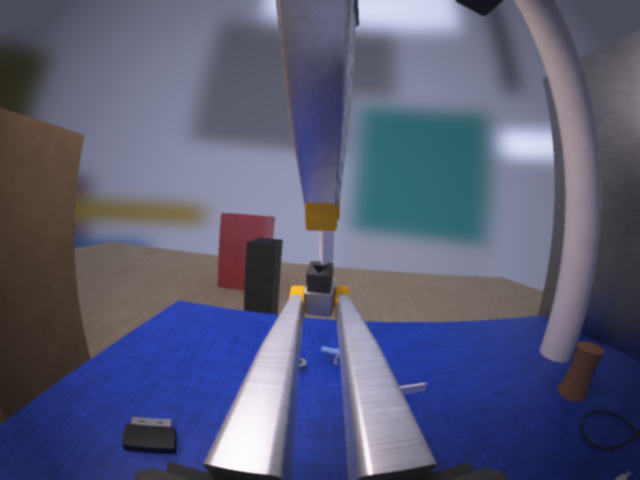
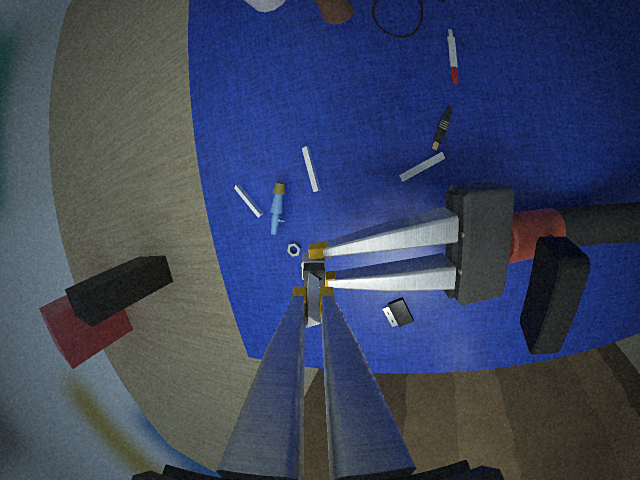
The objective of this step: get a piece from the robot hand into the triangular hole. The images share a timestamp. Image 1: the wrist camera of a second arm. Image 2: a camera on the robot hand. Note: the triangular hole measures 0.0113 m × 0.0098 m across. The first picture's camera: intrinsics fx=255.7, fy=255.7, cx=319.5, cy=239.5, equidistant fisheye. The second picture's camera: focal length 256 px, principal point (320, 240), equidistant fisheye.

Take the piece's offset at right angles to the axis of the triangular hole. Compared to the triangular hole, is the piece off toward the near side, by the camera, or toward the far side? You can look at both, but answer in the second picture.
Toward the near side, 2.9 mm.
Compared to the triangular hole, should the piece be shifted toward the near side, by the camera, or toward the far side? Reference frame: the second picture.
Toward the far side, 2.9 mm.
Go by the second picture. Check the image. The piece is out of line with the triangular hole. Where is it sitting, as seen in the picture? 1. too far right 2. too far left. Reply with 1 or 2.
2
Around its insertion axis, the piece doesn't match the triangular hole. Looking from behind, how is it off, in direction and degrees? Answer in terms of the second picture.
Clockwise by 7.9°
